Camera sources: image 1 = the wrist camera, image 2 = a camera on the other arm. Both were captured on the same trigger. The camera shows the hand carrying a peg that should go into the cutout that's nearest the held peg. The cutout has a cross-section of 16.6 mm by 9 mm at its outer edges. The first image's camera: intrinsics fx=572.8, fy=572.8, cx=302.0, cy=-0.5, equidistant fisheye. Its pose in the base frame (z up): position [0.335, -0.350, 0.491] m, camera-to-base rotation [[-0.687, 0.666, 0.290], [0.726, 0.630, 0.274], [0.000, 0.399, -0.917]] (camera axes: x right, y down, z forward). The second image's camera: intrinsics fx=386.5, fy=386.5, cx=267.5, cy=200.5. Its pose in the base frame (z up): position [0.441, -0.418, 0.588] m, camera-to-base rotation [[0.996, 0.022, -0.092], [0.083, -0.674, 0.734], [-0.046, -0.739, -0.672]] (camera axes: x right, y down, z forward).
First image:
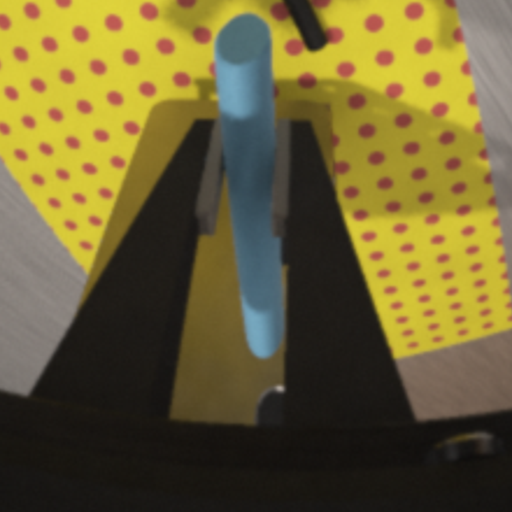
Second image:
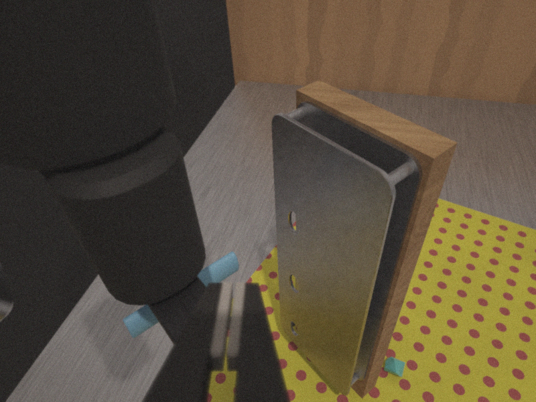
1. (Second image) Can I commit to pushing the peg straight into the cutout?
Yes. It's lined up and straight, so push it straight in.
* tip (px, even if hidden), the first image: [265, 326]
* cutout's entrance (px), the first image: [275, 416]
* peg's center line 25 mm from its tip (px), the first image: [257, 238]
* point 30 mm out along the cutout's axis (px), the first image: [270, 356]
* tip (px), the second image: [235, 260]
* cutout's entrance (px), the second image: [293, 223]
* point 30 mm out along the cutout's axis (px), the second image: [251, 249]
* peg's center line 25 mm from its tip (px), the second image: [194, 286]
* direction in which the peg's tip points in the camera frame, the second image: [0.78, -0.45, 0.44]
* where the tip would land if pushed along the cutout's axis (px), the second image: [294, 223]
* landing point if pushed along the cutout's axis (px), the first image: [273, 416]
